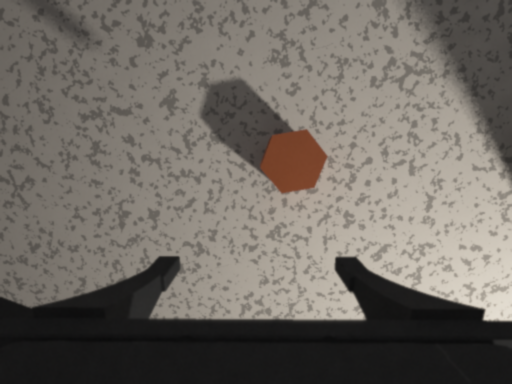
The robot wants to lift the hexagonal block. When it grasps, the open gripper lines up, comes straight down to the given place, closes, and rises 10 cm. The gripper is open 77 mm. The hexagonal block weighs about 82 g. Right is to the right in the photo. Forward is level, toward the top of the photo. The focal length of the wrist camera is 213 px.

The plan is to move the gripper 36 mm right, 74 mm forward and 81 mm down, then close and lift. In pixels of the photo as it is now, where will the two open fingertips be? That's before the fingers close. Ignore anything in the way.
[254, 128] and [349, 128]

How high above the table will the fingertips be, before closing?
43 mm

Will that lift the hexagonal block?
No.
